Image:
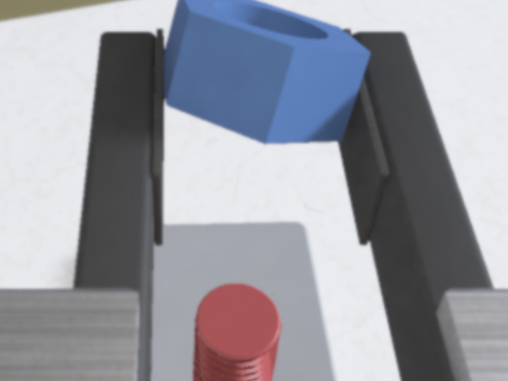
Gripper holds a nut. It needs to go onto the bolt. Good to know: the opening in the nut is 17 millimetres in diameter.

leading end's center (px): (245, 106)
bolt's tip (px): (238, 318)
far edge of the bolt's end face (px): (241, 284)
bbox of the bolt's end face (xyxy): [198, 283, 278, 355]
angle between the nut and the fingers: 116.2°
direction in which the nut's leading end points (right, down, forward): [-0.24, 0.93, 0.26]
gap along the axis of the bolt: 47 mm
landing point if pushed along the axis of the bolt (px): (230, 287)
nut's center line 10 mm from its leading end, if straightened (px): (249, 54)
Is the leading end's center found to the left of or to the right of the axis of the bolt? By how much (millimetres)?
left, 2 mm
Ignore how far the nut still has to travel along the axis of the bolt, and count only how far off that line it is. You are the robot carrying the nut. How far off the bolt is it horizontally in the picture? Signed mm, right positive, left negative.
-2 mm
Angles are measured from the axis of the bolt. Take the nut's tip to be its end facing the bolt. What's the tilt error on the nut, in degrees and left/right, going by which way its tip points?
10.5° left
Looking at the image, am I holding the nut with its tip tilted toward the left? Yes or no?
Yes
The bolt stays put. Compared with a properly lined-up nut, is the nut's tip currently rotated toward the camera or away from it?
The tip is rotated 26.7° toward the camera.
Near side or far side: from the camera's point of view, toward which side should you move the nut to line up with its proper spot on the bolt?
Near side
